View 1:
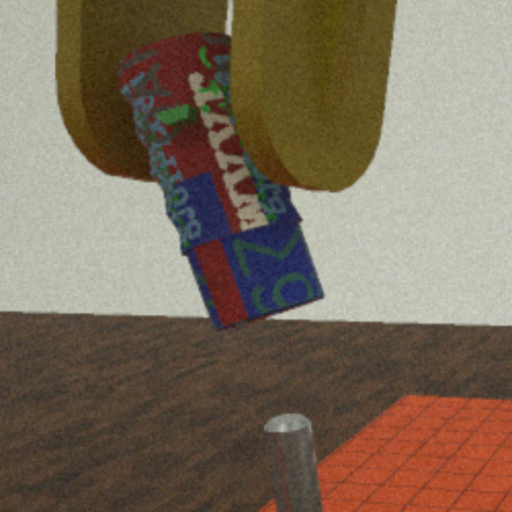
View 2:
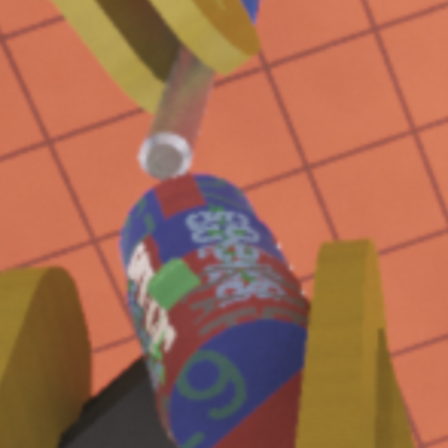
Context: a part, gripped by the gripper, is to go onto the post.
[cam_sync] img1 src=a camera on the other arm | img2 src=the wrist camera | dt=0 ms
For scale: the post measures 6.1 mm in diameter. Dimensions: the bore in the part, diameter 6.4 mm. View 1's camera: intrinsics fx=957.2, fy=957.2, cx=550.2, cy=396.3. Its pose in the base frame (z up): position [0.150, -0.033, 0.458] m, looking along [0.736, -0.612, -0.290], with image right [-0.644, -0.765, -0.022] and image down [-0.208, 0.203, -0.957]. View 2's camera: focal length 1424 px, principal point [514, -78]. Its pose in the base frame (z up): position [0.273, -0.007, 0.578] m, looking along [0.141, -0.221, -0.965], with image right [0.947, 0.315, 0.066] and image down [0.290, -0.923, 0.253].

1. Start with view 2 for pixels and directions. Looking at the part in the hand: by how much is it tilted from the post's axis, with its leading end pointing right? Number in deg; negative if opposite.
-15
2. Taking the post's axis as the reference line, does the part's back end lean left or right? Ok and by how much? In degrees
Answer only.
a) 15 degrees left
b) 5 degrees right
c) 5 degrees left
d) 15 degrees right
d
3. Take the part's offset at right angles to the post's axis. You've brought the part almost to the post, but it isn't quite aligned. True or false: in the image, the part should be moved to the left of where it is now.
True
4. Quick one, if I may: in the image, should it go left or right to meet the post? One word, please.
left
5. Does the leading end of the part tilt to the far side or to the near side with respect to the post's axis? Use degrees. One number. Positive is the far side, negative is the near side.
+6
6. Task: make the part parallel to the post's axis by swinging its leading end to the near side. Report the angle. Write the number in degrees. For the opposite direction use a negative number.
+6
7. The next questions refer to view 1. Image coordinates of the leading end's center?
[271, 315]
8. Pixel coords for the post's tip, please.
[286, 418]
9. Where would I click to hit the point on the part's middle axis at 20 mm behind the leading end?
[218, 169]
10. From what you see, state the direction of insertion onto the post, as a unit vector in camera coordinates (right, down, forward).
[0.06, 0.96, 0.28]
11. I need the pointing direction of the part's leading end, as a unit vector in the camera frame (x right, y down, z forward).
[0.30, 0.94, 0.14]
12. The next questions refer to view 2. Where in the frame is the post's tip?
[164, 160]
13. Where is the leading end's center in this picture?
[189, 236]
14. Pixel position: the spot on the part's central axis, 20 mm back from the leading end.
[223, 319]
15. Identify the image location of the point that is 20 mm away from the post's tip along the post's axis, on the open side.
[139, 235]
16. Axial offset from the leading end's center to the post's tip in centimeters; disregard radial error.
1.3 cm
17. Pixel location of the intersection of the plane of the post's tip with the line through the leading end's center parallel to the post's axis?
[201, 187]
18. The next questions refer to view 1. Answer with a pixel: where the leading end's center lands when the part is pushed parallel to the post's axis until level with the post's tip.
[284, 407]
